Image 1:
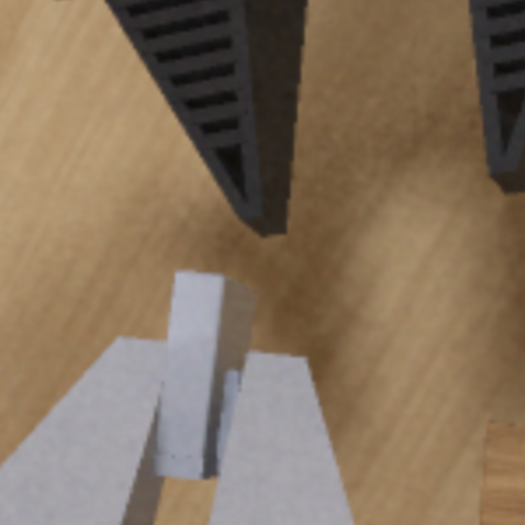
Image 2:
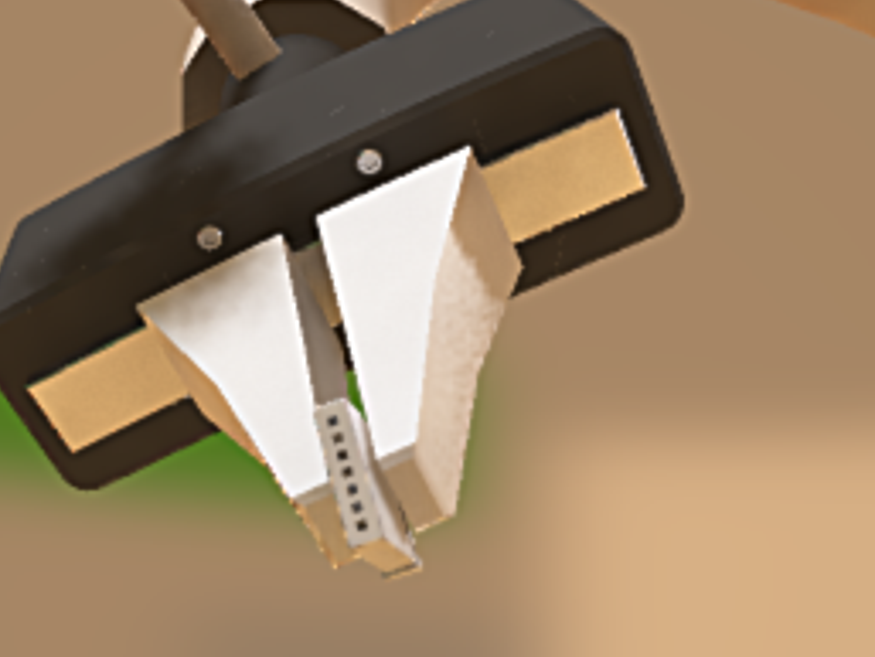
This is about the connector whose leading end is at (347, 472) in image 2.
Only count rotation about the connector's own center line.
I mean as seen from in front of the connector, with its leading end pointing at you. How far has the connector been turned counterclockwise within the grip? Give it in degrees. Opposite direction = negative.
-5.4
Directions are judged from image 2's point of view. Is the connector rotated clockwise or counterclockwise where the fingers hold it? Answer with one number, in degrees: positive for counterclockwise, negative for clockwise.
-5.4
